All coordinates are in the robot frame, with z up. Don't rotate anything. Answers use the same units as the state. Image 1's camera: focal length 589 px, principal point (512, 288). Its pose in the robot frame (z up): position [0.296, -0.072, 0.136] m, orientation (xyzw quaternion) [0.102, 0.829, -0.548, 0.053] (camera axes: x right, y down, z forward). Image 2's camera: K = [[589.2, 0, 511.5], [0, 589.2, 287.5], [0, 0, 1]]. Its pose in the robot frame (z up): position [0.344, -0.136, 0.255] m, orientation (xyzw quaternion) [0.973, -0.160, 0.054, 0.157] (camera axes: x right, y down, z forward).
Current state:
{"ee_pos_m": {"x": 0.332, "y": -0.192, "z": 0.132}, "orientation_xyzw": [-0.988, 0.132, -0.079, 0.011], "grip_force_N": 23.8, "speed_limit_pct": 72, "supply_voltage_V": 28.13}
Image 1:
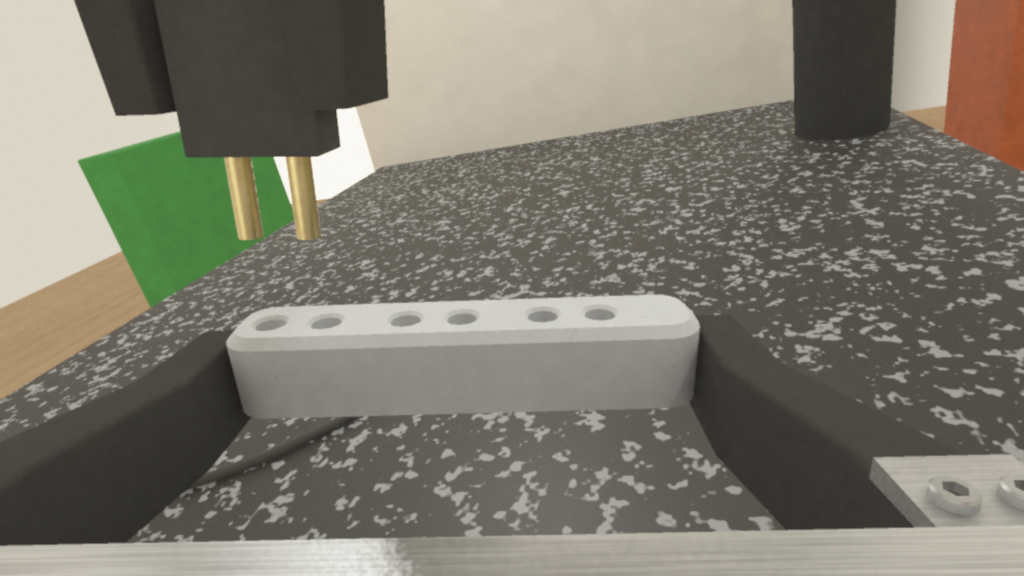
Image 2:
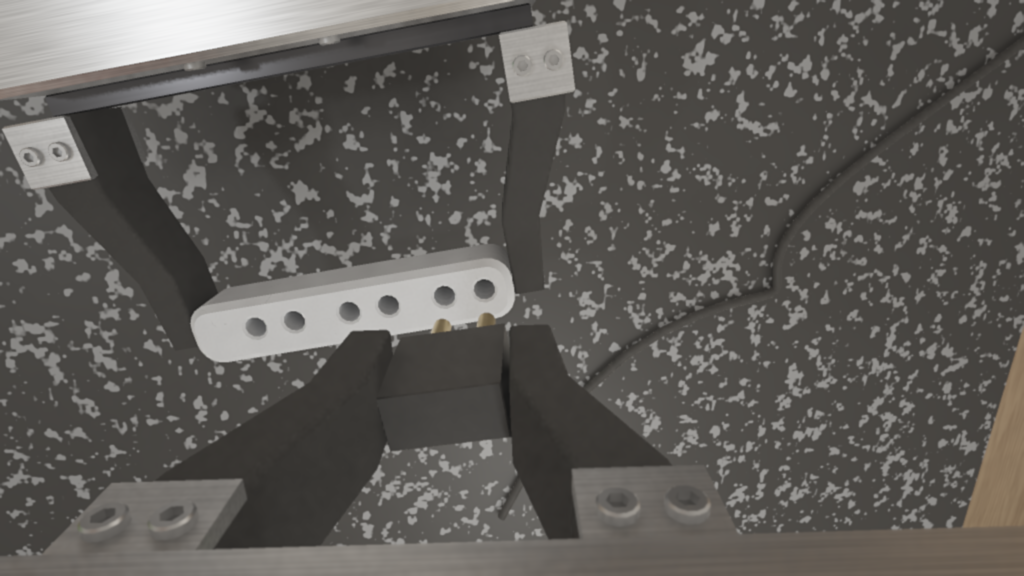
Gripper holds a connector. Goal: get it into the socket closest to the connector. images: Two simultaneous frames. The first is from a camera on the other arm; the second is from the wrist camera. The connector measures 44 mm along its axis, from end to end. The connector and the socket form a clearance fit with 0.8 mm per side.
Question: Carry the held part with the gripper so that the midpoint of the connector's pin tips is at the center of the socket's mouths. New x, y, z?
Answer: {"x": 0.334, "y": -0.190, "z": 0.114}

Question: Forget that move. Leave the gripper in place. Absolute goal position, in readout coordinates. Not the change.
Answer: {"x": 0.332, "y": -0.192, "z": 0.132}
